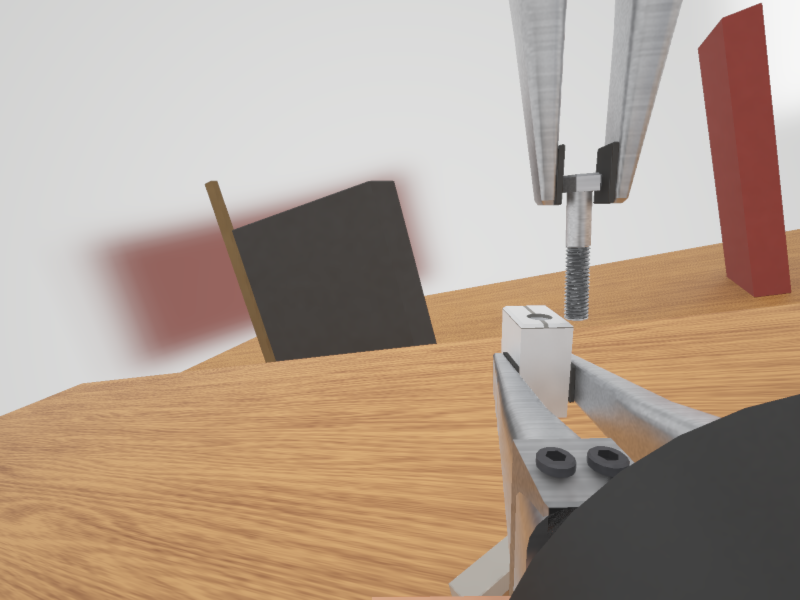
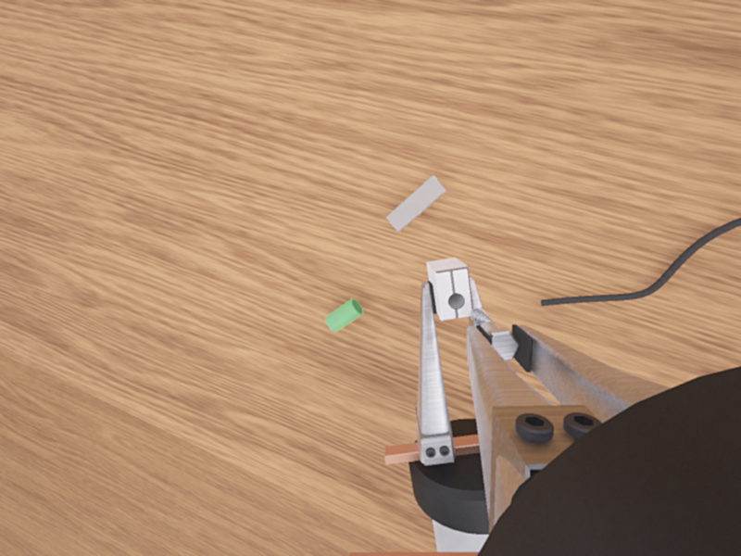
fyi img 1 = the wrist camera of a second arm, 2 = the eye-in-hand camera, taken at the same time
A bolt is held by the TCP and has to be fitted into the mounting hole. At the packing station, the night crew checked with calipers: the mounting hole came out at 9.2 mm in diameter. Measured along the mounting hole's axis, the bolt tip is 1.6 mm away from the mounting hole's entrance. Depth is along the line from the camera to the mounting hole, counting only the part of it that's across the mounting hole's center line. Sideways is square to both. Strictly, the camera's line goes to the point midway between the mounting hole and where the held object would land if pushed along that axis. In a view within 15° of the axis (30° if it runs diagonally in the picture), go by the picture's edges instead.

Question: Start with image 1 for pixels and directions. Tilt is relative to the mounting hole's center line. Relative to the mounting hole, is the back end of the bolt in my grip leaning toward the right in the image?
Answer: No
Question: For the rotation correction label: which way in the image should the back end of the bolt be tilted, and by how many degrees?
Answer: Right, 3°
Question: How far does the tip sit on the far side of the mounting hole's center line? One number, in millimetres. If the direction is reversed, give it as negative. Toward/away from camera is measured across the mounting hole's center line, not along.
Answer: -4
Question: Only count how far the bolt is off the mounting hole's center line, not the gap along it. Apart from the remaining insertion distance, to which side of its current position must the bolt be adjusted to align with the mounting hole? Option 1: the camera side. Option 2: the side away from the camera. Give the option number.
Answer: 2
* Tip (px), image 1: (576, 318)
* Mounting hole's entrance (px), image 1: (539, 316)
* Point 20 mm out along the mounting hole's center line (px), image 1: (542, 263)
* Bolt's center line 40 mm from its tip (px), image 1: (579, 199)
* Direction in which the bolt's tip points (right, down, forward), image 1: [0.07, 0.97, 0.22]
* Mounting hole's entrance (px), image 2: (456, 301)
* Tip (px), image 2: (477, 313)
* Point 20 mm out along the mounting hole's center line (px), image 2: (464, 311)
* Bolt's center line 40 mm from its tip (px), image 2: (497, 340)
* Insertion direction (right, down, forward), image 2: [0.03, -0.19, 0.98]
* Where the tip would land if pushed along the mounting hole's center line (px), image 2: (476, 313)
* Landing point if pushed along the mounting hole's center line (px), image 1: (575, 322)
